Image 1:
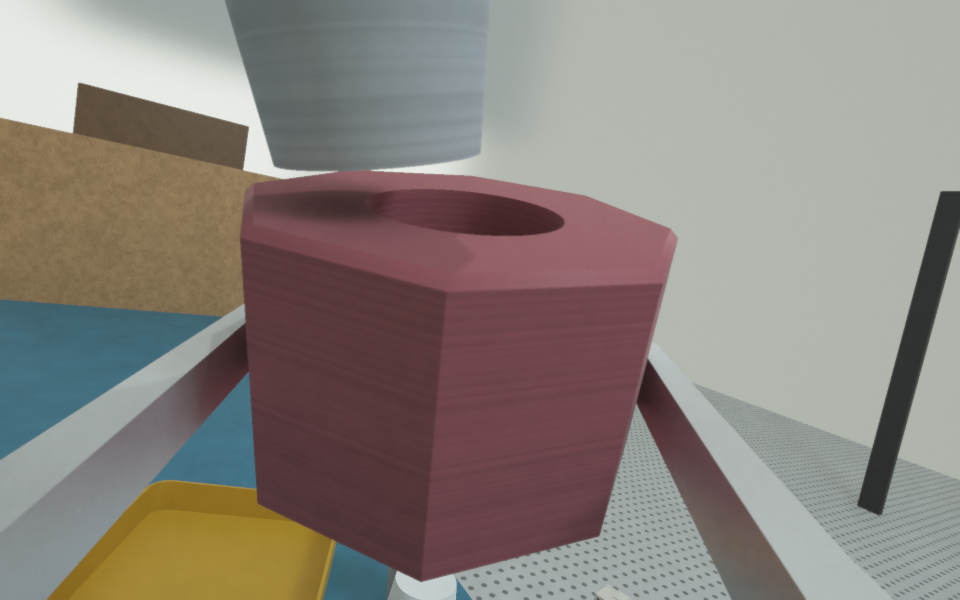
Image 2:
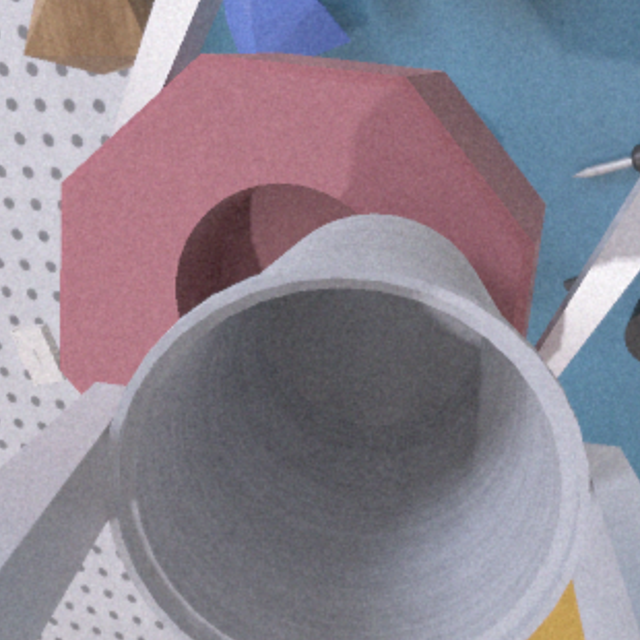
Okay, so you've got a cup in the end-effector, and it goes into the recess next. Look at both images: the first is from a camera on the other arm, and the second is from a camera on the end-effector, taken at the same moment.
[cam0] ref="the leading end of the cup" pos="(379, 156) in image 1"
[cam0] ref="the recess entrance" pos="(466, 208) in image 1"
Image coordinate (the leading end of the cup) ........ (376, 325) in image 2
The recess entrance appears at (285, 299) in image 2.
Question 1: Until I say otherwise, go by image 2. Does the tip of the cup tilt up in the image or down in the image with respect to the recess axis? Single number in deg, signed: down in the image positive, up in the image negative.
-4

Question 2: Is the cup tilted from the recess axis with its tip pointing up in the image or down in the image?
up

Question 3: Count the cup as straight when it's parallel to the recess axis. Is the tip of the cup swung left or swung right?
It's swung left.

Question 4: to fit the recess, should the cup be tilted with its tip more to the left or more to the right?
right

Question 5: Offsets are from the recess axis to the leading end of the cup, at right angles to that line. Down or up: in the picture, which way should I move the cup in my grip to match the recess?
up
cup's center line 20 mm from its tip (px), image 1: (365, 19)
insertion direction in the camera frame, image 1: [-0.11, 0.92, 0.37]
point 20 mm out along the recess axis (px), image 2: (247, 330)
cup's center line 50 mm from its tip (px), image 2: (350, 473)
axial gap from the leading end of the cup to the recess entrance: 8.4 mm
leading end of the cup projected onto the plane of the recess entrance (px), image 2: (386, 312)
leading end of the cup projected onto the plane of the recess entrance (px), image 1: (378, 207)
